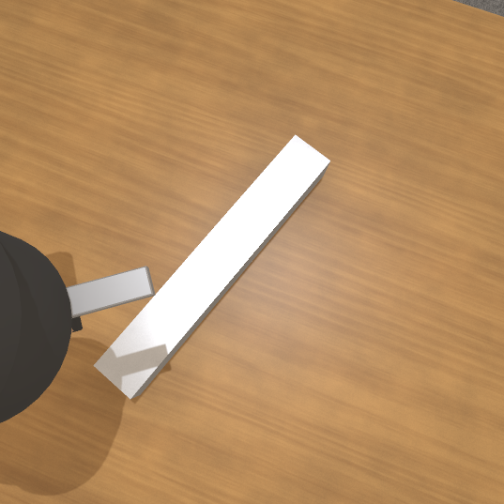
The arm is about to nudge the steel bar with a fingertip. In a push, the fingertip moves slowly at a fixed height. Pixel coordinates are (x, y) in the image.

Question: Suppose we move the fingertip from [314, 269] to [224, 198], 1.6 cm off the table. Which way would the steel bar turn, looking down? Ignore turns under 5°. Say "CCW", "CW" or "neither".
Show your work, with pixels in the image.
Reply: In the image, it goes mostly left.
The center of mass is at [219, 261].
The push's line passes above the center of mass.
Pushing left, above the center of mass, turns it counterclockwise.
Answer: CCW
